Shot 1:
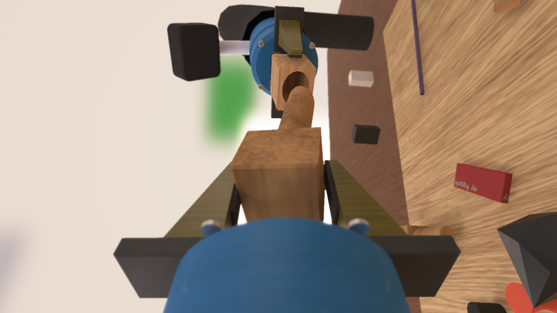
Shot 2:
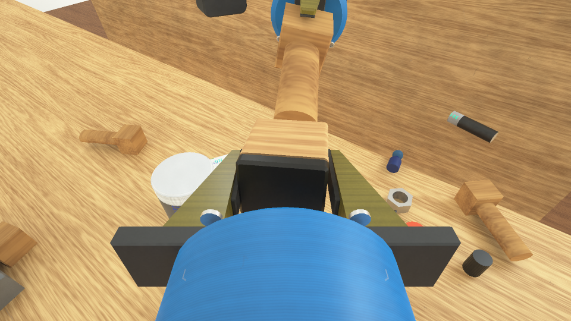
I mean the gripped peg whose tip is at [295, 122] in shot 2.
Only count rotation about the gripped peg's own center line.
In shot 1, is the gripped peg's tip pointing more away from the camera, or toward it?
away

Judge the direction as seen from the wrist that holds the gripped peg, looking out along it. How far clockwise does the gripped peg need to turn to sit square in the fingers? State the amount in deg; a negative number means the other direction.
7

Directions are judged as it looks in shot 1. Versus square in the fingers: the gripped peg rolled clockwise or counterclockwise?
counterclockwise

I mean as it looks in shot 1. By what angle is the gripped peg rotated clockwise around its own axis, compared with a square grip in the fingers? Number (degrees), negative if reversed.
-7

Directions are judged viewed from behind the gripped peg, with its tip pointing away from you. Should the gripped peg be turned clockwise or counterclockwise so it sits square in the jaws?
clockwise
